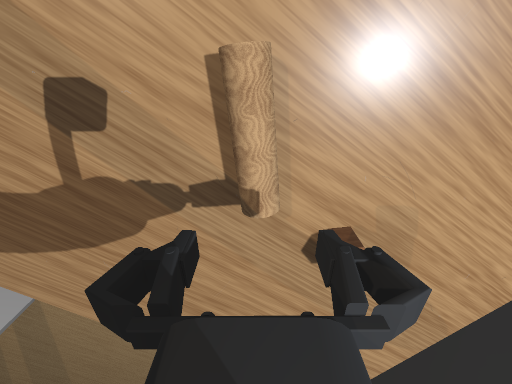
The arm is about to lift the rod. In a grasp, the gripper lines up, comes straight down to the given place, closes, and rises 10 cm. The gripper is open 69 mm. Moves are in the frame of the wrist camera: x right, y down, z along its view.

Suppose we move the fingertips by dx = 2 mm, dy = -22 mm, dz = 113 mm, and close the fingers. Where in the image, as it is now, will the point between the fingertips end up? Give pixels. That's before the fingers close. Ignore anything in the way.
(258, 198)

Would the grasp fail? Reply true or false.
false

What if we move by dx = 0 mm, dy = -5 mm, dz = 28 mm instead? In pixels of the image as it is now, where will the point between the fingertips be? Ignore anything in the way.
(257, 226)

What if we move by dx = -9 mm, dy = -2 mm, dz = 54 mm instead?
(245, 226)
